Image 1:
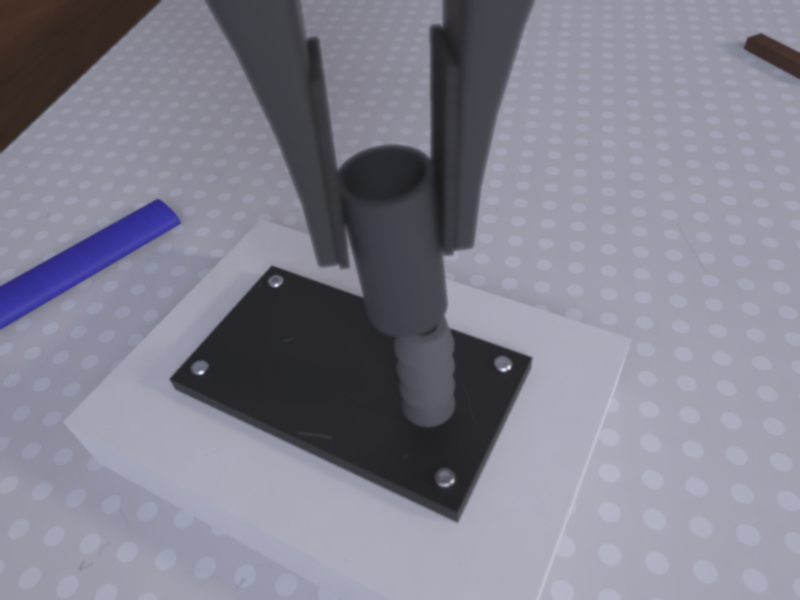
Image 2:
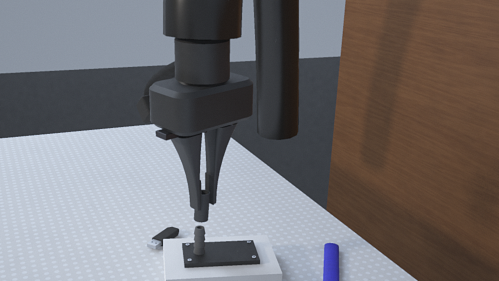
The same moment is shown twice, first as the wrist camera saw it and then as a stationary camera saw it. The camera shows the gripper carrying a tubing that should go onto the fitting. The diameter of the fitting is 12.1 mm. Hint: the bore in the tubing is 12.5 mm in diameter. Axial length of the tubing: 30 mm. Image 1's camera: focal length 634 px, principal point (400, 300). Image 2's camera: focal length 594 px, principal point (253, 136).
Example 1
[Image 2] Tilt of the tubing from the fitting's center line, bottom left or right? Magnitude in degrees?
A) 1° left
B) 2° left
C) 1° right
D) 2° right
B
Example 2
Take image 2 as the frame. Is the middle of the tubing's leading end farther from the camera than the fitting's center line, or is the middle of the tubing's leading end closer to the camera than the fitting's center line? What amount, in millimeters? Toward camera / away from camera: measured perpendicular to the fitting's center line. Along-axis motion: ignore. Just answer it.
Farther, 2.9 mm
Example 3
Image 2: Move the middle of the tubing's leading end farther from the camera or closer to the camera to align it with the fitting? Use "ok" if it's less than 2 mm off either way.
Closer
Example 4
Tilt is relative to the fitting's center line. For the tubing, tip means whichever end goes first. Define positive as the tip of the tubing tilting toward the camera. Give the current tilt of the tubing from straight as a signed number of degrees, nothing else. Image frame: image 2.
2
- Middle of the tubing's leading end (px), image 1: (407, 306)
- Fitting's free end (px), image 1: (422, 324)
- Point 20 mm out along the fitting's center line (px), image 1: (417, 248)
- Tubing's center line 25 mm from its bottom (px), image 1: (388, 199)
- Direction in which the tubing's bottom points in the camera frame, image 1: [0.12, 0.66, 0.74]
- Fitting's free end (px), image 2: (199, 227)
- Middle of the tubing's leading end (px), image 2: (200, 219)
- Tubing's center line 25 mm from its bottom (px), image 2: (202, 196)
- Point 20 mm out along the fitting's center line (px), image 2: (200, 209)
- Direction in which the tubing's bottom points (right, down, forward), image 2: [-0.08, 0.96, 0.28]
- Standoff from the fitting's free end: 7.5 mm
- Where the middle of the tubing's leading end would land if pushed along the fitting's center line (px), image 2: (200, 226)
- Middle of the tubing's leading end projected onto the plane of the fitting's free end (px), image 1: (409, 331)
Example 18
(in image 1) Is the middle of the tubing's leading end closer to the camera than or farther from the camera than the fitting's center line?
Closer
